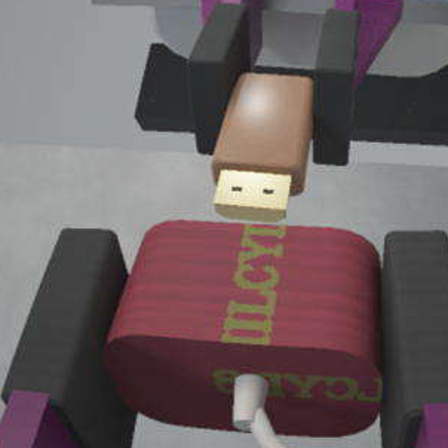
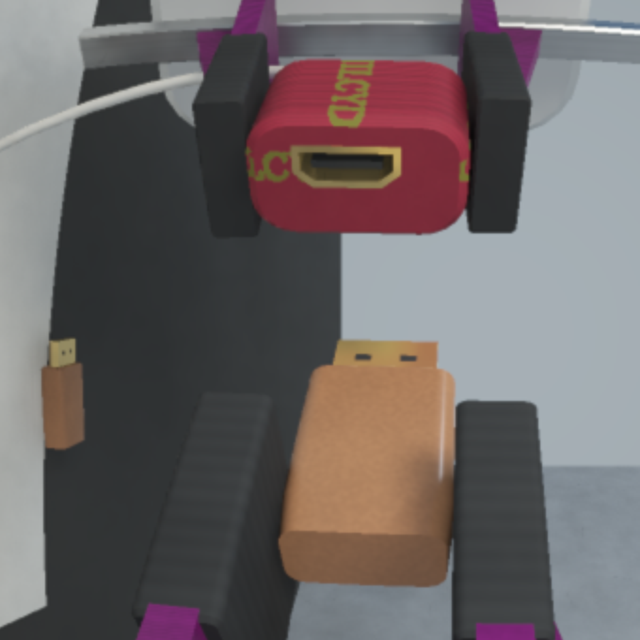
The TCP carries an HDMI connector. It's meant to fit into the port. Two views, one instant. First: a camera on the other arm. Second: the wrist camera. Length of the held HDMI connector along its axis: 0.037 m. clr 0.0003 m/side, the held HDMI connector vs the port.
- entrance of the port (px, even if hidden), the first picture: (270, 260)
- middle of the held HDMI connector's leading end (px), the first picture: (249, 214)
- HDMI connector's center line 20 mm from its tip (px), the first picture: (265, 141)
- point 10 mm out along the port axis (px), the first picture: (278, 214)
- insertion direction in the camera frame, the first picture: [-0.03, 0.62, -0.78]
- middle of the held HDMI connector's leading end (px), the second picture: (388, 352)
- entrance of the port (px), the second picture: (346, 167)
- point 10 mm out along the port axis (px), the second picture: (339, 203)
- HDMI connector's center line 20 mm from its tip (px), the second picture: (376, 449)
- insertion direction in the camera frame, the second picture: [-0.05, -0.69, 0.73]
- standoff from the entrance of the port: 25.4 mm
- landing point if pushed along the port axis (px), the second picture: (396, 244)
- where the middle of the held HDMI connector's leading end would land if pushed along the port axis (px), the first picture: (228, 318)

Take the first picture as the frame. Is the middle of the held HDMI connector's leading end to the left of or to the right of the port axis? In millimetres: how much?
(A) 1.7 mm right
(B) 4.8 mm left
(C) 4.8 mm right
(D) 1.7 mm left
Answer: B

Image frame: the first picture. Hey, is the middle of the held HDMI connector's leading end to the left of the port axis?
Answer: yes

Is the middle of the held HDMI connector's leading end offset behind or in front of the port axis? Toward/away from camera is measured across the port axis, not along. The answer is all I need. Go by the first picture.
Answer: behind

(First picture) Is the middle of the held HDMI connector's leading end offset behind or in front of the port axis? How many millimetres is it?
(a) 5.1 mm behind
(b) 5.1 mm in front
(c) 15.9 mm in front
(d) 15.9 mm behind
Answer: d

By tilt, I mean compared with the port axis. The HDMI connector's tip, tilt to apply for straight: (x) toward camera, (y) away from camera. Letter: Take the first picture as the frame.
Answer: x

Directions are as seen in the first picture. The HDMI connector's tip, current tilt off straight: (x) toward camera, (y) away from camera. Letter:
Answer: y

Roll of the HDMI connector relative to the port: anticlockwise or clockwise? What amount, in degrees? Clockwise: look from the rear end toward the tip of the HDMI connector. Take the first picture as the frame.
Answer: anticlockwise, 1.6°
